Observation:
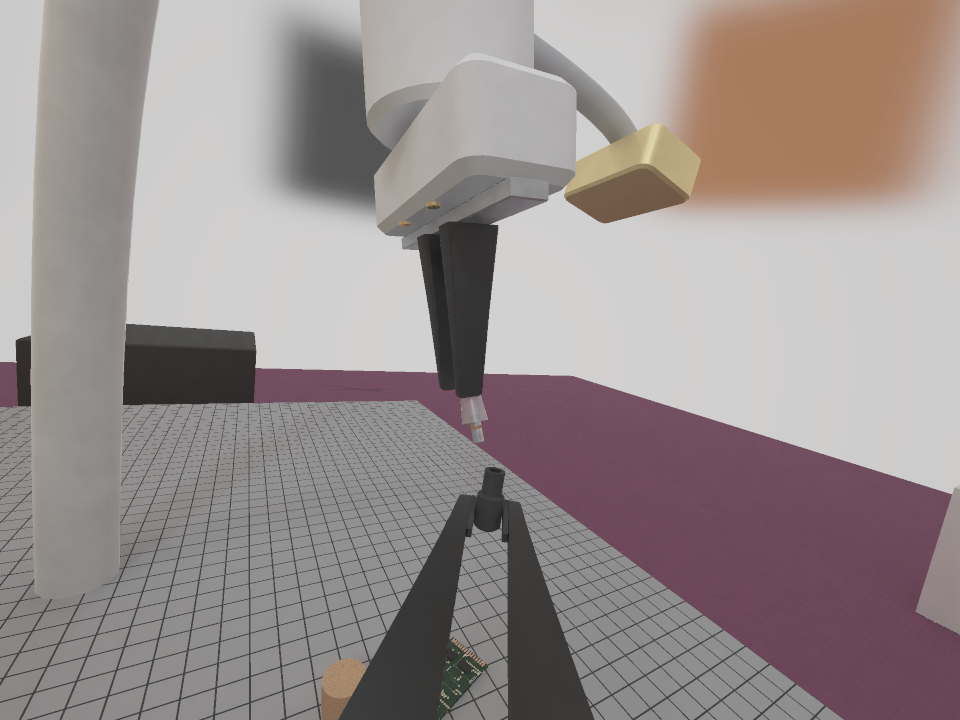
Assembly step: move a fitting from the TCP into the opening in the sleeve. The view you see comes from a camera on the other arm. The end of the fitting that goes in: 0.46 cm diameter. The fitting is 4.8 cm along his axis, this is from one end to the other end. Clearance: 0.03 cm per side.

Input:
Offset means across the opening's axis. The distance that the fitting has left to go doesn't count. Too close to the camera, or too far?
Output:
Too far.

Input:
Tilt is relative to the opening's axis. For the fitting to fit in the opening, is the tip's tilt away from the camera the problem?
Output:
No

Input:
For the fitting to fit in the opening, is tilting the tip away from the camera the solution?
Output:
Yes

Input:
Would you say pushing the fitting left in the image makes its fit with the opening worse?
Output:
Yes

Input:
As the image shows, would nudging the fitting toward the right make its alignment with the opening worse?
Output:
No

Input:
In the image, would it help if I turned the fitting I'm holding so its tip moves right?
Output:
No

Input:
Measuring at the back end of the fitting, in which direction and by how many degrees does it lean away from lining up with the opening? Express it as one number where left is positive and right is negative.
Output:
+20°

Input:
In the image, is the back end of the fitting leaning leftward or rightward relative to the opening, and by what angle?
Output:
Leftward, 20°
